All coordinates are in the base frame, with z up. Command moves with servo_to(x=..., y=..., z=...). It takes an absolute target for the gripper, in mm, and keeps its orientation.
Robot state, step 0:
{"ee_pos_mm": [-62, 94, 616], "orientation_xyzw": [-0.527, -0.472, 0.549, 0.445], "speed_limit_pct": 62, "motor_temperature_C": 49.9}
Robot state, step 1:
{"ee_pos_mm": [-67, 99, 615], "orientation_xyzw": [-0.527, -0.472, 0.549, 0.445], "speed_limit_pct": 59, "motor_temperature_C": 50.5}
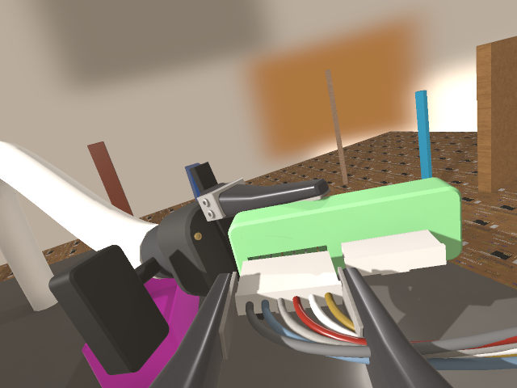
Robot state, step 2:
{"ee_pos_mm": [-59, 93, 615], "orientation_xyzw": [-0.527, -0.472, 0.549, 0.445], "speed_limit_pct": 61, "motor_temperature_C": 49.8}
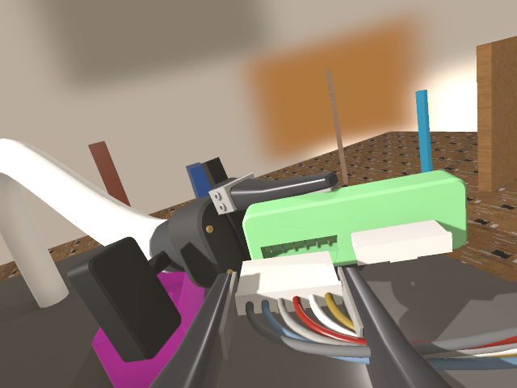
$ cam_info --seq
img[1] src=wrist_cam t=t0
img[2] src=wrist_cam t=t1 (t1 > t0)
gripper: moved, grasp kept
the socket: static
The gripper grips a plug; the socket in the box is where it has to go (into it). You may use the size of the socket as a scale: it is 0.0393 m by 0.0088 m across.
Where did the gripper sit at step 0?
[-62, 94, 616]
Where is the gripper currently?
[-59, 93, 615]
